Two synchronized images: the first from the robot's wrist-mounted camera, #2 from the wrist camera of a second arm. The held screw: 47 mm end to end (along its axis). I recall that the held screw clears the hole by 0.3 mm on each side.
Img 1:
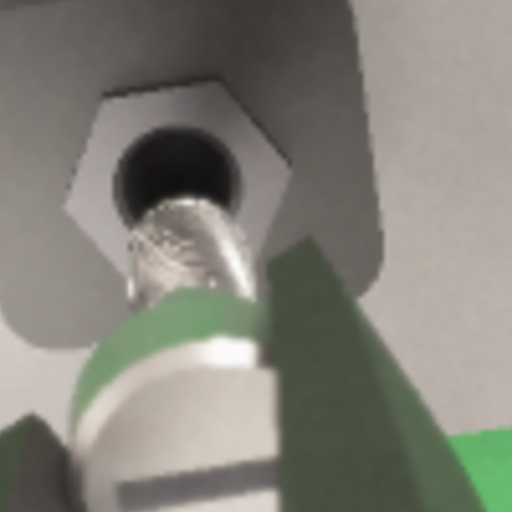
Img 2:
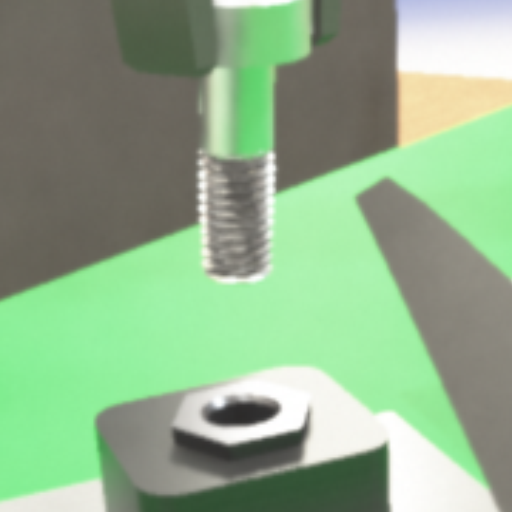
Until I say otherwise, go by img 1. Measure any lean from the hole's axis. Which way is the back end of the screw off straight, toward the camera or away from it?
Away from the camera, by 4°.
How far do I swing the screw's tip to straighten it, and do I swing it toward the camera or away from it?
4°, away from the camera
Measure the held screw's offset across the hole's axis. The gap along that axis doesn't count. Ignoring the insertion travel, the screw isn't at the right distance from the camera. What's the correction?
Move it farther from the camera.
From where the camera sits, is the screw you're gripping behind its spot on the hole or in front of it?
In front
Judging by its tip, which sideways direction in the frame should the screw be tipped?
Right
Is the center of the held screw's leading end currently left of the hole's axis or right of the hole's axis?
Right
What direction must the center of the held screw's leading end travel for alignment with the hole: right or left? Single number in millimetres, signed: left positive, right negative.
+1.2
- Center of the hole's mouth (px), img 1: [177, 189]
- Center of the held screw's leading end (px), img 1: [186, 251]
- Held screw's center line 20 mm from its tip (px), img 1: [197, 336]
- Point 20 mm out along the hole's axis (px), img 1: [174, 245]
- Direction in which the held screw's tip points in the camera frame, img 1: [-0.06, -0.48, 0.88]
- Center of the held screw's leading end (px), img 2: [237, 272]
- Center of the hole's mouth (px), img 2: [241, 410]
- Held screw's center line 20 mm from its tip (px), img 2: [236, 156]
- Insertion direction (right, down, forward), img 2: [0.10, 0.90, 0.42]
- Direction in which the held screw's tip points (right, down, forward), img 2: [0.03, 0.88, 0.48]
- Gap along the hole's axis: 25.0 mm
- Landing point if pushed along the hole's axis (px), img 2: [247, 407]
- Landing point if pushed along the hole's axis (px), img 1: [188, 181]
